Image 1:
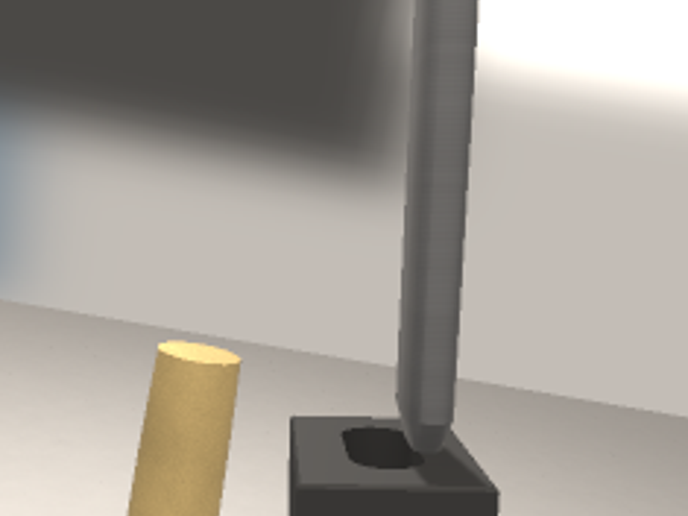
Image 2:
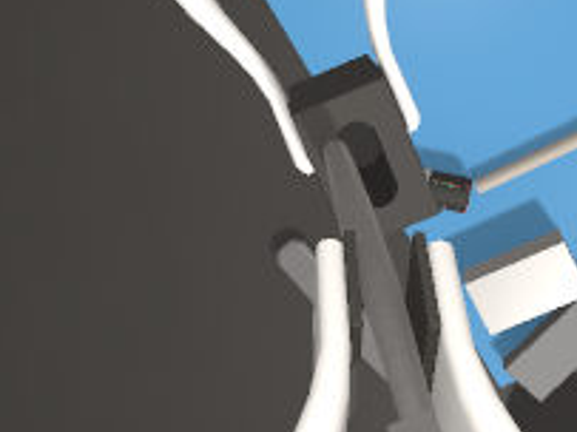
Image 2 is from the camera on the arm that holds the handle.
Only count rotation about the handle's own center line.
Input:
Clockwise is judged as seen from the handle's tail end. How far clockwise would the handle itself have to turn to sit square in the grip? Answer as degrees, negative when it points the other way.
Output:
24
